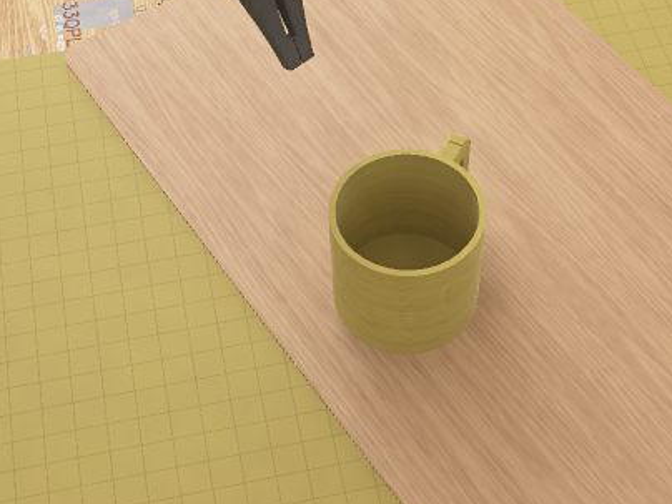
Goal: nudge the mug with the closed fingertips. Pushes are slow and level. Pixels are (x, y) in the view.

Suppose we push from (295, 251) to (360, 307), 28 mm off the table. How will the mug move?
It slides, and turns counterclockwise by about 30° (seen from above).
